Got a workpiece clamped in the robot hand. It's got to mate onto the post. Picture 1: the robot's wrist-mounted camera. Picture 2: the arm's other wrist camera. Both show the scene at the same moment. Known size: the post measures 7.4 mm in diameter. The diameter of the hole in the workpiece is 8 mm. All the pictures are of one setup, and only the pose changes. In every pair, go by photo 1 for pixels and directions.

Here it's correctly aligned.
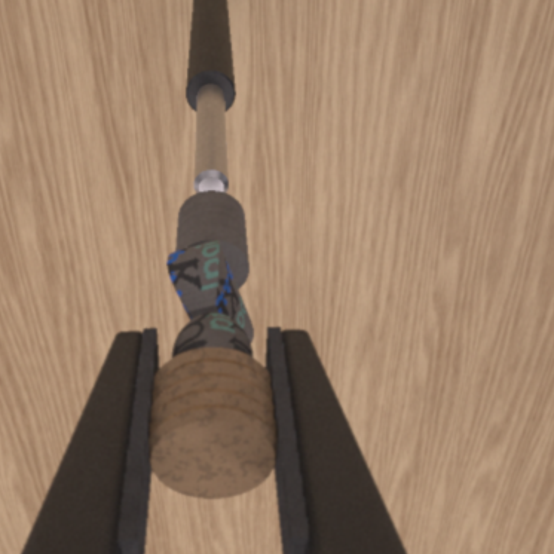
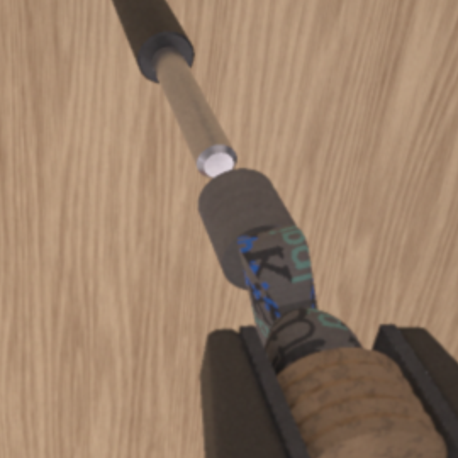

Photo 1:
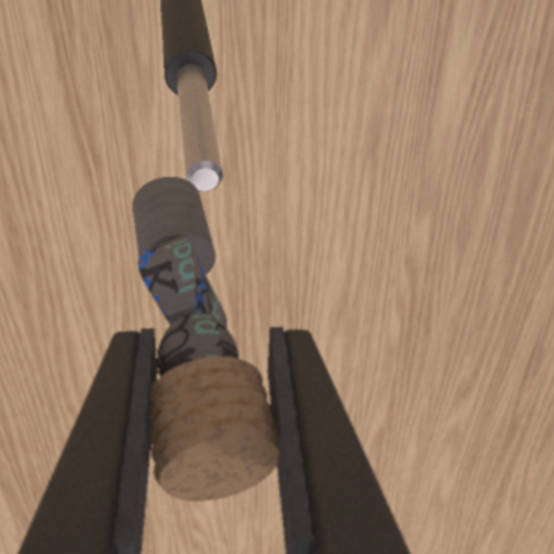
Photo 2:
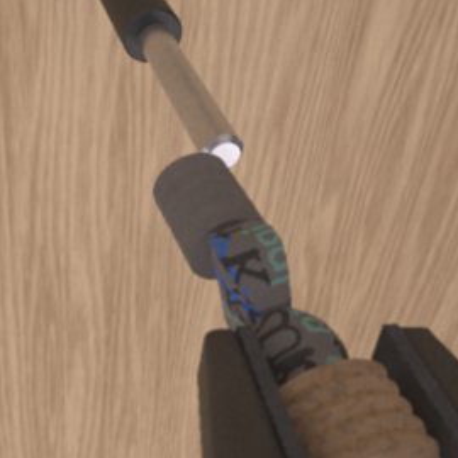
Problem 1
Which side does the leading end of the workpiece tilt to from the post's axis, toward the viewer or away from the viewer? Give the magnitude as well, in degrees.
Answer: 4° toward
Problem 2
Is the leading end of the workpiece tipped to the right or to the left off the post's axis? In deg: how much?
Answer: 6° left
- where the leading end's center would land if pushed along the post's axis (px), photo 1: (165, 186)
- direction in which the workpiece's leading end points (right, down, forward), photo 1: [-0.20, -0.59, 0.78]
